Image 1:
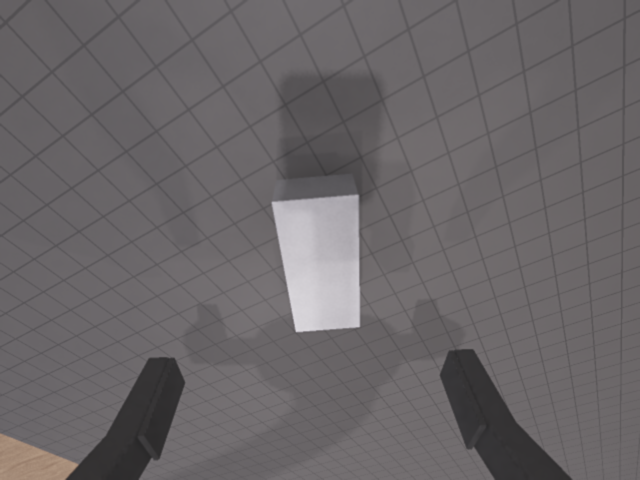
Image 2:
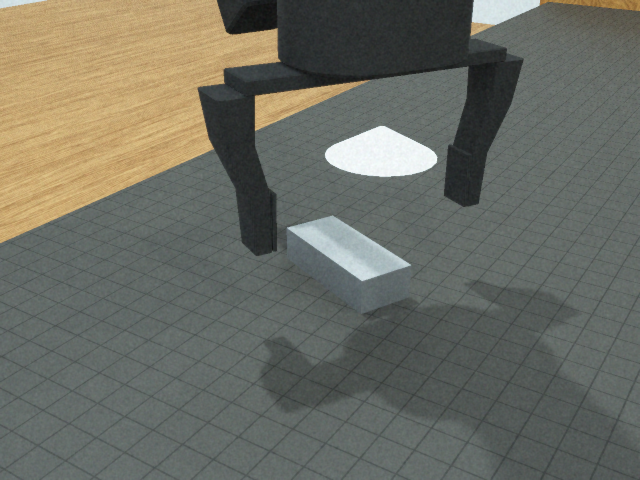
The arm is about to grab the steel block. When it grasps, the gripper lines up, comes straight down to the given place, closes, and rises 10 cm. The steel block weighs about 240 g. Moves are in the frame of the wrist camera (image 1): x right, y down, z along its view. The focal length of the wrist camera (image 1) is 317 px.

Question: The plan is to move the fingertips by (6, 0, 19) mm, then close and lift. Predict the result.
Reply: The fingers miss it, and close on air.

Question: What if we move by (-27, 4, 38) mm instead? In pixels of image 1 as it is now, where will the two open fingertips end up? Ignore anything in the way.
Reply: (158, 346) and (356, 341)

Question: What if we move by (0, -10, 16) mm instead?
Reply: (197, 329) and (428, 323)

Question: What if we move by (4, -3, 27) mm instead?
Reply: (216, 338) and (428, 333)
